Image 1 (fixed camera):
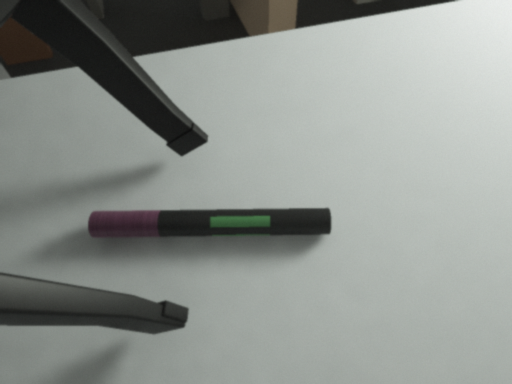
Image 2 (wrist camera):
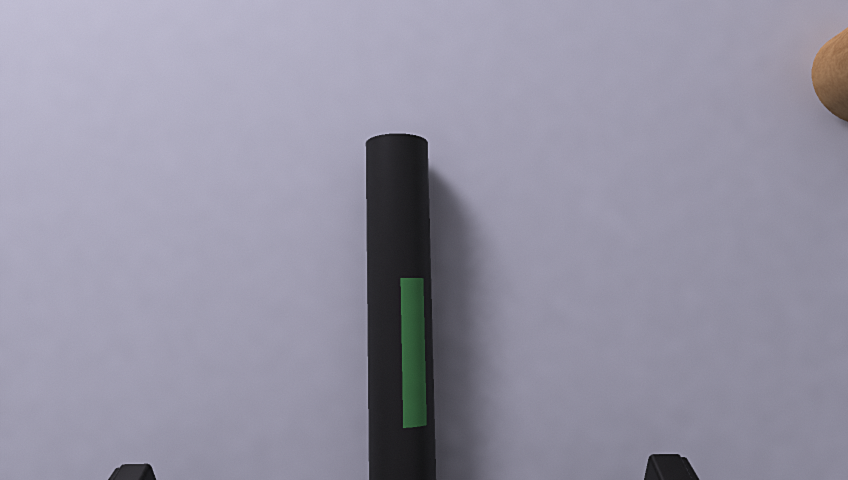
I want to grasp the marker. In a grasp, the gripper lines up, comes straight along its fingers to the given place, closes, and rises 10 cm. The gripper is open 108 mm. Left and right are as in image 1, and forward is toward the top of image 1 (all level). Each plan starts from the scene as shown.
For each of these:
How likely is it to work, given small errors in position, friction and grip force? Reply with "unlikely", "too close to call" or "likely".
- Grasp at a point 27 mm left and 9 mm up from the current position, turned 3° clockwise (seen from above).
unlikely
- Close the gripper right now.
likely
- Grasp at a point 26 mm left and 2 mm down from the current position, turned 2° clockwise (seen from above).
likely
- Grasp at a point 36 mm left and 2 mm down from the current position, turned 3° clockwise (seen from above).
likely
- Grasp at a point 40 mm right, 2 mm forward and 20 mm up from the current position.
unlikely
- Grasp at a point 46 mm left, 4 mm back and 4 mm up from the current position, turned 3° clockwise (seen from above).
too close to call
